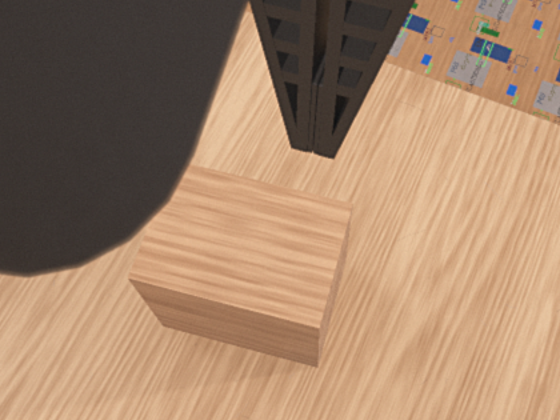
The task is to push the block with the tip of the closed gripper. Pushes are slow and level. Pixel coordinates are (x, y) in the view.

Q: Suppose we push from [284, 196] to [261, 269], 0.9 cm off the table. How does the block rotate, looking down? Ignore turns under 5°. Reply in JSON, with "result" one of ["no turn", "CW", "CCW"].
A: {"result": "no turn"}
